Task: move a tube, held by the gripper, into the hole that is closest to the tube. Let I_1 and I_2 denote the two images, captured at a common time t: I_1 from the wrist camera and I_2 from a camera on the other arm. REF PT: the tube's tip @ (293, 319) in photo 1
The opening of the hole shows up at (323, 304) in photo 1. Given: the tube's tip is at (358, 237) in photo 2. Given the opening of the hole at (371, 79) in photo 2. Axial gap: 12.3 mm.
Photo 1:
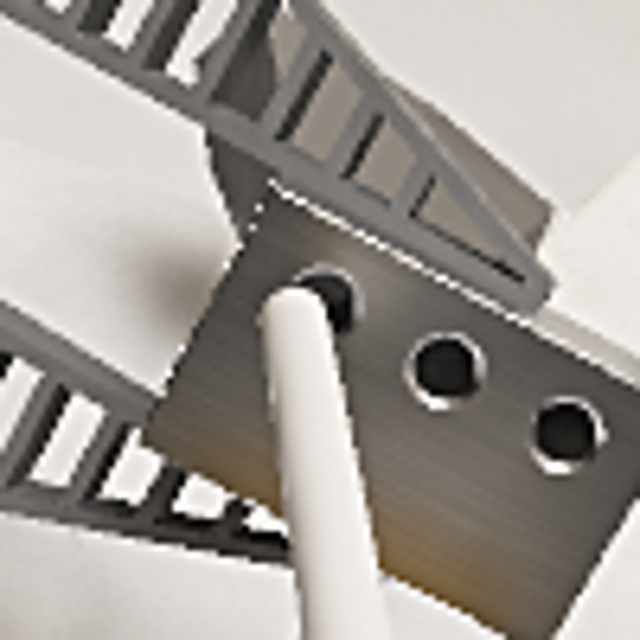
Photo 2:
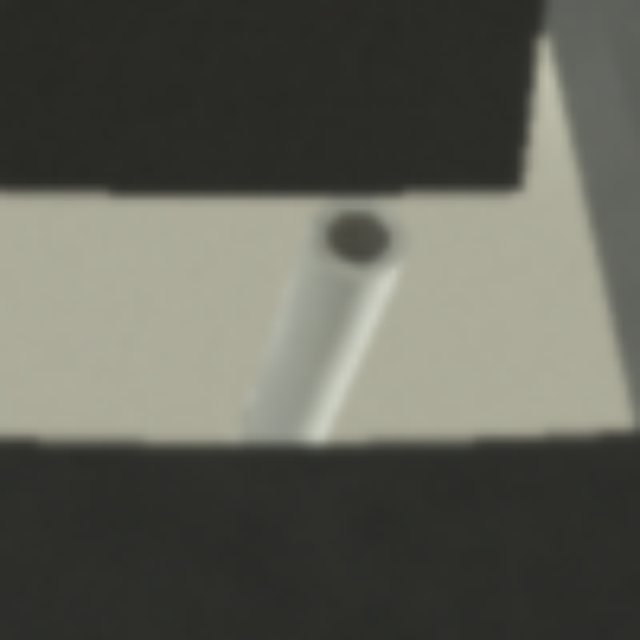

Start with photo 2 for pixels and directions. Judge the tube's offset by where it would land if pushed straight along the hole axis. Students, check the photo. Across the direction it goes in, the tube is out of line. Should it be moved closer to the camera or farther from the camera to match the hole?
Farther
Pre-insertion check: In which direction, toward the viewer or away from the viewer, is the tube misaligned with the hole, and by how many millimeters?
Toward the viewer, 2.7 mm
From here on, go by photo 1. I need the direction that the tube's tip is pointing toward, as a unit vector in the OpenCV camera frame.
[-0.08, -0.40, 0.91]
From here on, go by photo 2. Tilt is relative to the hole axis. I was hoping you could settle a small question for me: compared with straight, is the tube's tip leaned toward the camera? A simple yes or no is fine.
Yes
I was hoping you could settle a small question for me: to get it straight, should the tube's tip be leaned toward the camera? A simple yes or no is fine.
No
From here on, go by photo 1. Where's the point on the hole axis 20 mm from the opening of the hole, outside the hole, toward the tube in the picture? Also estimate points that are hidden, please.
(316, 341)
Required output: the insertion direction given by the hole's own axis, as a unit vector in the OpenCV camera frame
[0.03, -0.19, 0.98]
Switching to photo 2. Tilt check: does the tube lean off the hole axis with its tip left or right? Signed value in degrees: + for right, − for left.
9
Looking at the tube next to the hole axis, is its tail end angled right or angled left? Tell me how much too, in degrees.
Left, 9°
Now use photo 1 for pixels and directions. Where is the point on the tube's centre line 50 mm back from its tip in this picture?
(337, 582)
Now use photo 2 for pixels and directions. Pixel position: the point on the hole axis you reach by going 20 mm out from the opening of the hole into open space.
(361, 280)
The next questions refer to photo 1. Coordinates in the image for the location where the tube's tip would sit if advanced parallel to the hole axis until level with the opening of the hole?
(298, 297)
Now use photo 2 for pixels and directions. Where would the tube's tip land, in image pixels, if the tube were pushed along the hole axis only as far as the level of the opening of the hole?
(364, 108)
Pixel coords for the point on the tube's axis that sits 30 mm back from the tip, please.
(286, 417)
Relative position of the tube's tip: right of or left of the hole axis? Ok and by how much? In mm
Left, 0.4 mm
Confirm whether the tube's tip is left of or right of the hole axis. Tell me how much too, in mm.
Left, 0.4 mm
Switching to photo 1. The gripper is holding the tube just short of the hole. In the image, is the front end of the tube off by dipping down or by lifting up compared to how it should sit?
up
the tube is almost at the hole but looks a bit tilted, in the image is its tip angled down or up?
its tip is angled up.
